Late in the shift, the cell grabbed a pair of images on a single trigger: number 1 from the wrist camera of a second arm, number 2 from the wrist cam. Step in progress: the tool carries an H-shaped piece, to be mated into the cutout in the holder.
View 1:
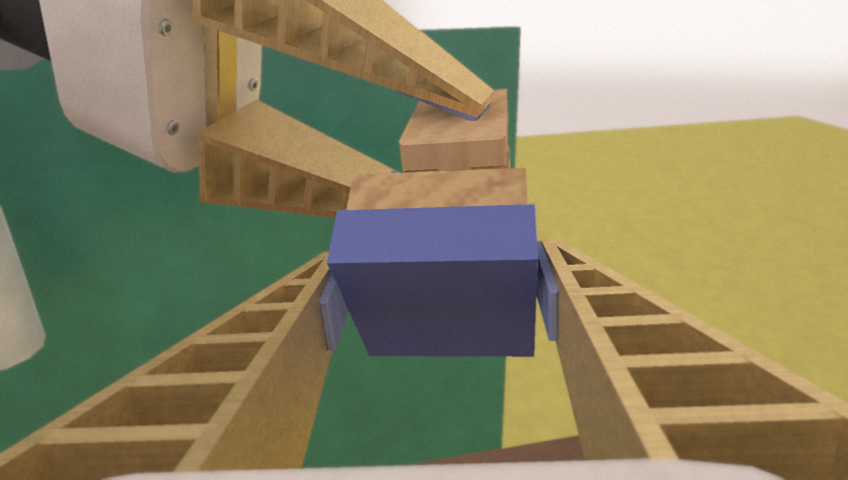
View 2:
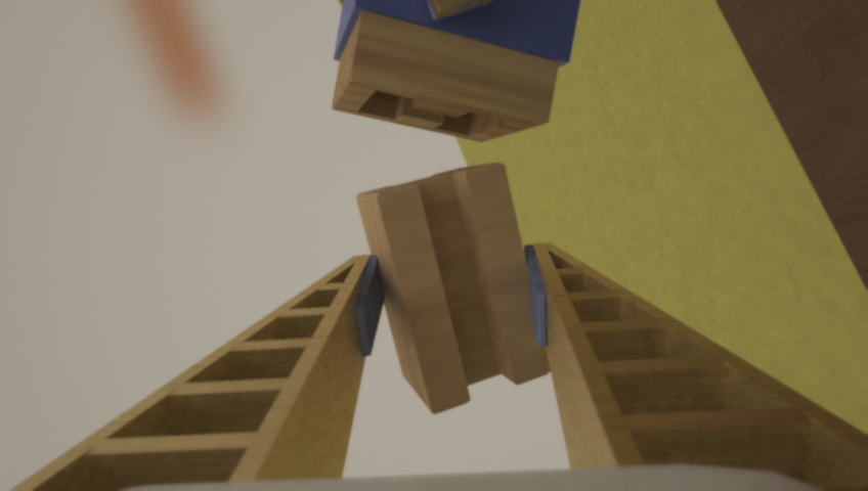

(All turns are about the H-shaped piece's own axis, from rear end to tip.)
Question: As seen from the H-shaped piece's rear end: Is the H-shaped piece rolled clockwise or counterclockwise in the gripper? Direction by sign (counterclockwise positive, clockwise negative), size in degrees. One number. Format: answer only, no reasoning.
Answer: -20
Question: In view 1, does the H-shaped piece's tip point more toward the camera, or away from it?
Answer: toward
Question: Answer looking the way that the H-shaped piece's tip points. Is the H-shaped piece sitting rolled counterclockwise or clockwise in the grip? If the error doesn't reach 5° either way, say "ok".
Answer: clockwise
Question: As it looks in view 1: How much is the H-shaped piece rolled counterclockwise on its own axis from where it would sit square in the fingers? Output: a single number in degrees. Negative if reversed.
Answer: 20
